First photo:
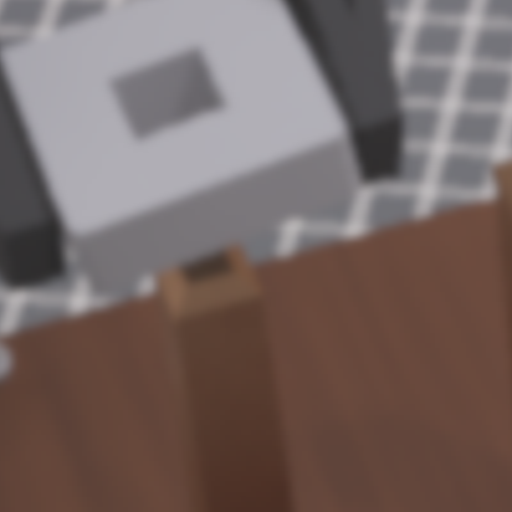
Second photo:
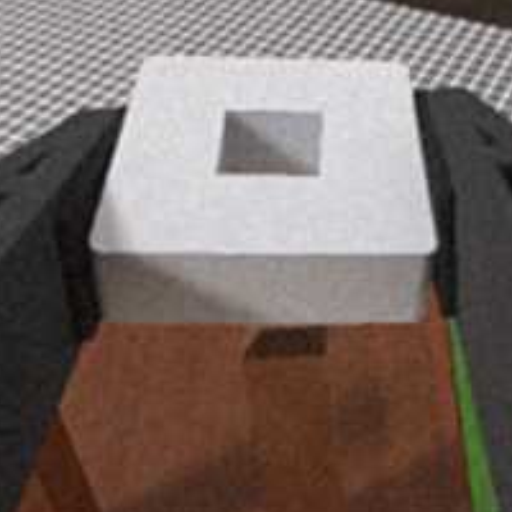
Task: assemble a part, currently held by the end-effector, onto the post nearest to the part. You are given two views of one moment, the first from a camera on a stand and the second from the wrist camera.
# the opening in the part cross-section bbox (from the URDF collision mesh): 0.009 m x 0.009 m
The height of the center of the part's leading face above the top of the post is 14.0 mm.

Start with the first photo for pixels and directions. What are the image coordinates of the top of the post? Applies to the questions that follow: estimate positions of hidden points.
(204, 262)

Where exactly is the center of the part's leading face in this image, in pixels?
(186, 157)

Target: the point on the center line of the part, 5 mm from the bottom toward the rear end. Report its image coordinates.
(175, 119)

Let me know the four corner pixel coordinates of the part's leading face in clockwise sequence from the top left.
(12, 118), (275, 19), (365, 196), (94, 300)

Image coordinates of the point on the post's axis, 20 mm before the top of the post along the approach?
(180, 108)

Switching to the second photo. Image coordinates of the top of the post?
(284, 309)

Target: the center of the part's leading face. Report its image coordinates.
(272, 210)

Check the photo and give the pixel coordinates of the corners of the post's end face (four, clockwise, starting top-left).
(263, 293), (307, 291), (306, 327), (259, 329)

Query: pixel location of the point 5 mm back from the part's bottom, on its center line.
(272, 170)

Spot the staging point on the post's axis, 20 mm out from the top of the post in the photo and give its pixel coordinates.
(264, 162)

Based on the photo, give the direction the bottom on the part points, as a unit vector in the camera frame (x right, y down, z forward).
[-0.07, 0.82, 0.57]

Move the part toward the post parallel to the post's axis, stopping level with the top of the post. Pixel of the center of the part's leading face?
(285, 309)

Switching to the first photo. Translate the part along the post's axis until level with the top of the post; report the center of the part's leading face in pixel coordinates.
(203, 263)

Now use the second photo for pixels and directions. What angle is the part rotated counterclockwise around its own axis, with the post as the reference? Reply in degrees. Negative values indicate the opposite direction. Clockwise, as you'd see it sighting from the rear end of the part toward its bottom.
2

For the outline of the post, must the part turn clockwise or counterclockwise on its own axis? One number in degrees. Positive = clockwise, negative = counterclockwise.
2

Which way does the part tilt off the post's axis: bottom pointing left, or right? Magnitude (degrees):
Left, 6°

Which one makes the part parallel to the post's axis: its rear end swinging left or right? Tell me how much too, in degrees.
Left, 6°

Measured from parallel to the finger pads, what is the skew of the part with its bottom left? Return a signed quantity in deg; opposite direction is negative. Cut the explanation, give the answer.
6
